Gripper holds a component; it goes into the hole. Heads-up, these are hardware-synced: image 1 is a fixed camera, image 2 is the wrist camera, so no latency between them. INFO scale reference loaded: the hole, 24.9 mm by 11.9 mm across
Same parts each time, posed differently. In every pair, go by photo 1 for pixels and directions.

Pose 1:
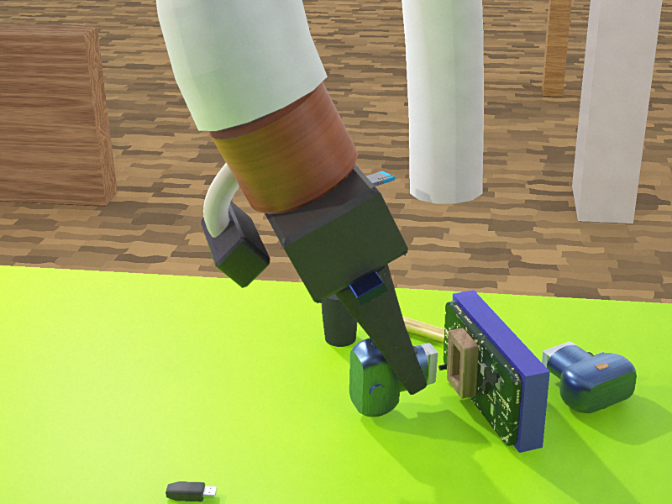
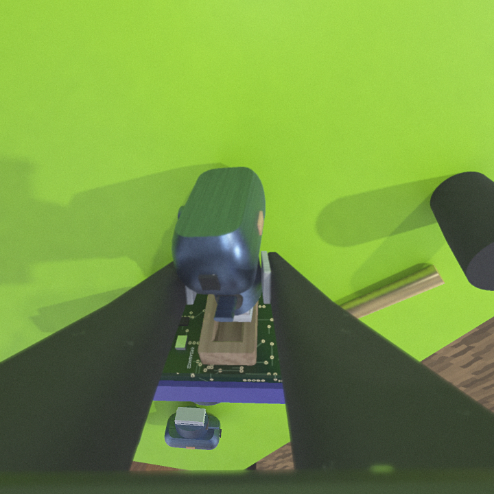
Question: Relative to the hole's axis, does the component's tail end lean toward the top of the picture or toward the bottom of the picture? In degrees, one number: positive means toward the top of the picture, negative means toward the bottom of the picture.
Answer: -3
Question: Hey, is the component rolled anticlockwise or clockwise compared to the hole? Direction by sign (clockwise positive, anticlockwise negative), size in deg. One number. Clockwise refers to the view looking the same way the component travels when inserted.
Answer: 5
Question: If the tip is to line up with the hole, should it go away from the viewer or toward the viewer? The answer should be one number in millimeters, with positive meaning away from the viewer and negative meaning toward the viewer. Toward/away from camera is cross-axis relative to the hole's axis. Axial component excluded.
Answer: -6
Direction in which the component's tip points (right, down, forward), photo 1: [0.92, -0.18, 0.33]

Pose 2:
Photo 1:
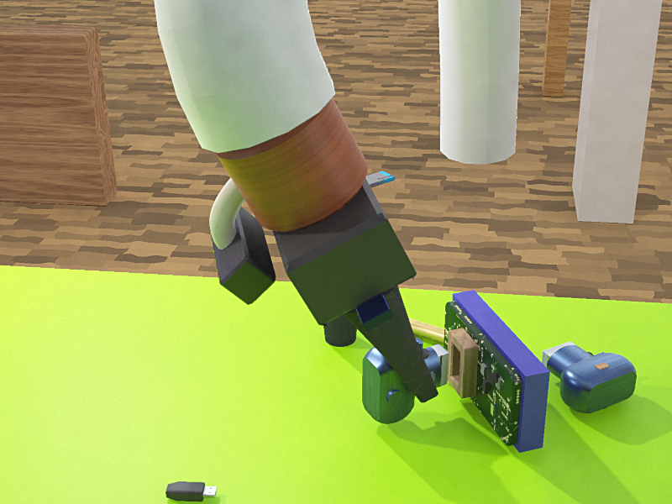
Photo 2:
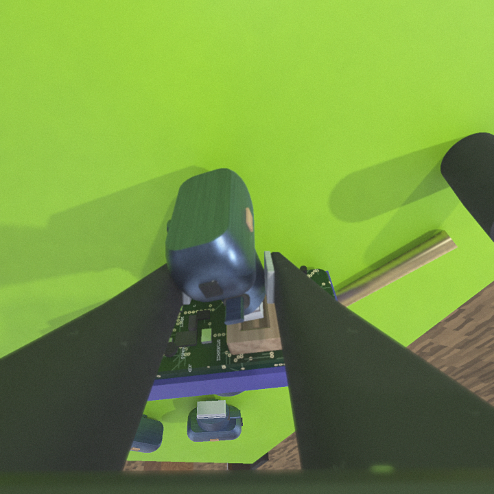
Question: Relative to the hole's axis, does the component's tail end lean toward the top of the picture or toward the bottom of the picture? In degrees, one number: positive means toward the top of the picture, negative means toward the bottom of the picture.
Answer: -7
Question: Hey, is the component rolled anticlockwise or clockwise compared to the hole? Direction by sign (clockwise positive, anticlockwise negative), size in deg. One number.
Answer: 3
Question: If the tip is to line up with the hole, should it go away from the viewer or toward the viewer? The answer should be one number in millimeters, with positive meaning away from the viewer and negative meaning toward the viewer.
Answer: 1
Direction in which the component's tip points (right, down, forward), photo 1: [0.87, -0.24, 0.43]
